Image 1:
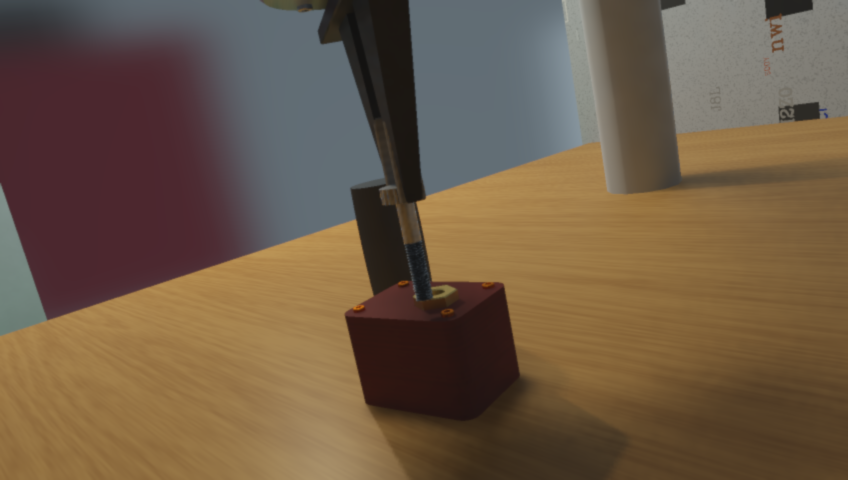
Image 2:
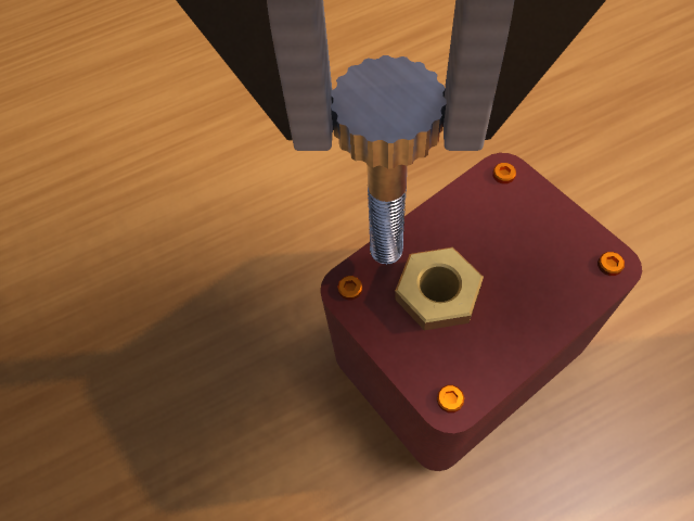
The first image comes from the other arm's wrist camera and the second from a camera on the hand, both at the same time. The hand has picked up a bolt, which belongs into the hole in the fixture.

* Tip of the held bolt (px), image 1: [424, 299]
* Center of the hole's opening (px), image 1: [434, 292]
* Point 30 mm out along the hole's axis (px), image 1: [417, 208]
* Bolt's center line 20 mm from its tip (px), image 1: [412, 241]
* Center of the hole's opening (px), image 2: [439, 282]
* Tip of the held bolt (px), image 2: [386, 250]
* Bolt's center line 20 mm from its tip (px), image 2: [387, 185]
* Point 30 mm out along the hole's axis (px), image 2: [455, 182]
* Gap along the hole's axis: 1 mm
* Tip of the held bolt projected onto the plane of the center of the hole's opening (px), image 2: [386, 254]
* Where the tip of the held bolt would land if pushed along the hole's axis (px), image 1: [425, 303]

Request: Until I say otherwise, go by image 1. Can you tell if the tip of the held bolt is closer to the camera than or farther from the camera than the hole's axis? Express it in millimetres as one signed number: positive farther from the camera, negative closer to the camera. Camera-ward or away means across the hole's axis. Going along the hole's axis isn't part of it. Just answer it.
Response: -10

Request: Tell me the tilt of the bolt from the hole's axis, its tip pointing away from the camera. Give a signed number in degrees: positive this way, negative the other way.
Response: -1

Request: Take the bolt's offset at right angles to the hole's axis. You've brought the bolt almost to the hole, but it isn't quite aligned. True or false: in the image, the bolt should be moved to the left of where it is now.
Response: False

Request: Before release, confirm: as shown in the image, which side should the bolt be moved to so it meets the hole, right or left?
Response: Right
